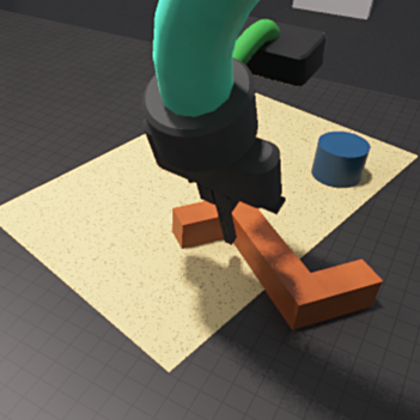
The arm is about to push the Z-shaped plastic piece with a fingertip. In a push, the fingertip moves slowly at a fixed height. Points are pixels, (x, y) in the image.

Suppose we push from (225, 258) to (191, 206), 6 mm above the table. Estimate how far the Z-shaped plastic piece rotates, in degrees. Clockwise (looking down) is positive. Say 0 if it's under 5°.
13
